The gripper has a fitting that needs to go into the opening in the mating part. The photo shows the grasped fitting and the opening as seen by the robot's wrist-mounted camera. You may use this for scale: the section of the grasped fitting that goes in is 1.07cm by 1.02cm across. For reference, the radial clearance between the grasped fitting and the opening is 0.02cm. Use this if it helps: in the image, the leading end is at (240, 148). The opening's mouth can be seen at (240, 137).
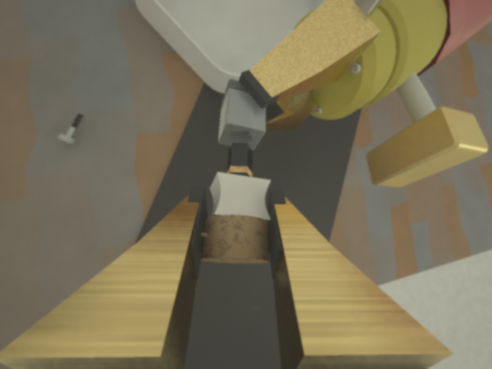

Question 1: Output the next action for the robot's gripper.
It's lined up and straight, so guide it straight in.
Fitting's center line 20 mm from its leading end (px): (238, 191)
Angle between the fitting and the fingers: 29°
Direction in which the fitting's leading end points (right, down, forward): [0.02, -0.92, 0.38]
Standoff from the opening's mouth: 5.4 mm
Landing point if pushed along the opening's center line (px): (240, 137)
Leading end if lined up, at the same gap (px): (240, 148)
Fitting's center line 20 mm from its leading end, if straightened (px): (238, 191)
